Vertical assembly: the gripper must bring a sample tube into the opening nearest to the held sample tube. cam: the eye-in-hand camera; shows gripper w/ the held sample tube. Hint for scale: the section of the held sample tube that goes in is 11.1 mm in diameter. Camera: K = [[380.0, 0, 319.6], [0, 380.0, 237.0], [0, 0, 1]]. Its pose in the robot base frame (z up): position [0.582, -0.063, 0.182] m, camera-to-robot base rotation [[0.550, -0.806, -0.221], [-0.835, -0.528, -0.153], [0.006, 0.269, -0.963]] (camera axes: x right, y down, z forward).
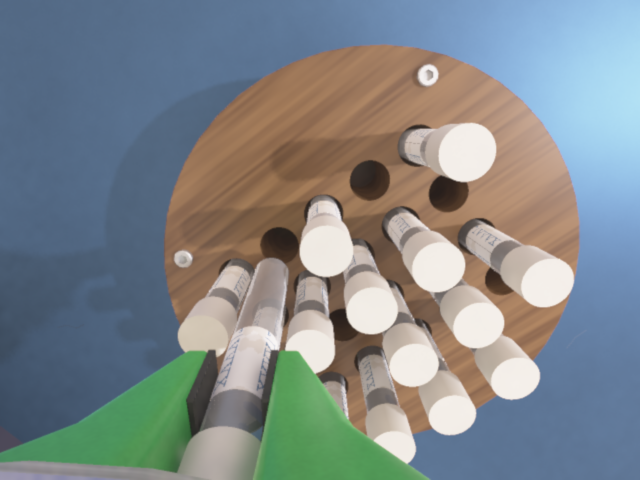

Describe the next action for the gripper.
Swing the sample tube's back end 5 degrees toward the camera, pivoting on its tip. Shift the sample tube 0.0043 m toward the camera. Then push it straight in.
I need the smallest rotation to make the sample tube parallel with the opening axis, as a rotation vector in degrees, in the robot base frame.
[-3, 4, 0]
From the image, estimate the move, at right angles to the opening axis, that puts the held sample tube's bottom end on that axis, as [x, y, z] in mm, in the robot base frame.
[4.1, 1.5, 0.0]
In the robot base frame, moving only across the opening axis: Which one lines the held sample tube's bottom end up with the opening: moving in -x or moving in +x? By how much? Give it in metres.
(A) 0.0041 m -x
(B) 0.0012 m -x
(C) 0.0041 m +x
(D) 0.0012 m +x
C
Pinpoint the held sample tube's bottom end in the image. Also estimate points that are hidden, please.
(272, 272)
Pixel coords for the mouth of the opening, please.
(279, 245)
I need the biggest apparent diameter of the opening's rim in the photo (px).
39 px
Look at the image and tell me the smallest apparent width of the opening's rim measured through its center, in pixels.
37 px
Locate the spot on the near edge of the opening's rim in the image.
(285, 228)
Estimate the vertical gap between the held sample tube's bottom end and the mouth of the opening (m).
0.0160 m
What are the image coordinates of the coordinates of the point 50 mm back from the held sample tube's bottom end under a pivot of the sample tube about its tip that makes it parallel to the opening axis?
(244, 358)
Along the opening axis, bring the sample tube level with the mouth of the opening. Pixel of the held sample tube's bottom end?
(277, 256)
